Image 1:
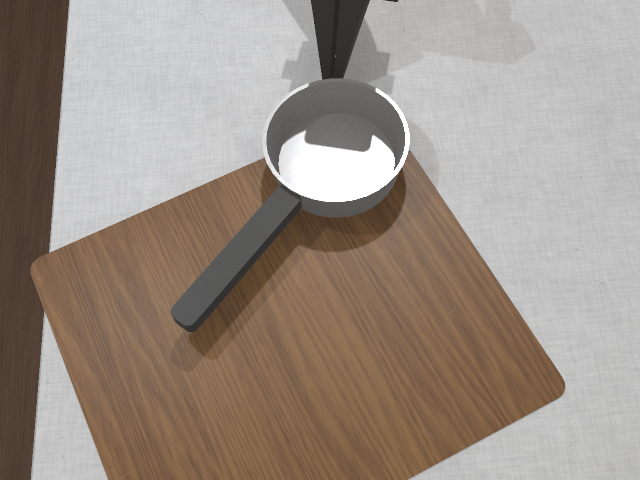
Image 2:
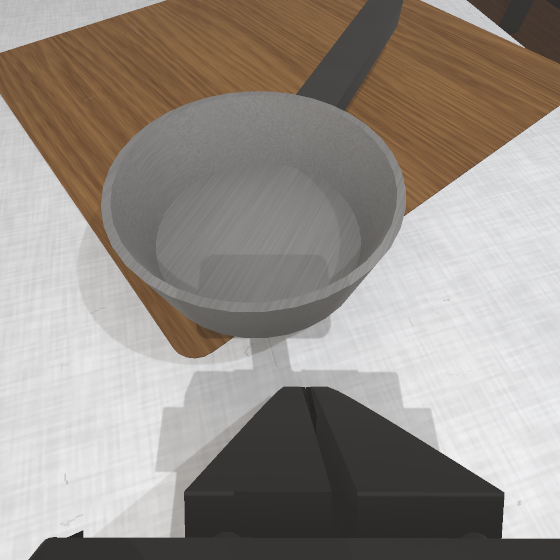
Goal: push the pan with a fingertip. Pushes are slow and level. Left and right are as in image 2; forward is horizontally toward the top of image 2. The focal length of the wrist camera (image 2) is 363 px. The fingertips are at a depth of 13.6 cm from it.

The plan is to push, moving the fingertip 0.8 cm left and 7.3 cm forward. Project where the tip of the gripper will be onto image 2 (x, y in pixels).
(282, 246)

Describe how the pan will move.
It slides along with almost no turn.
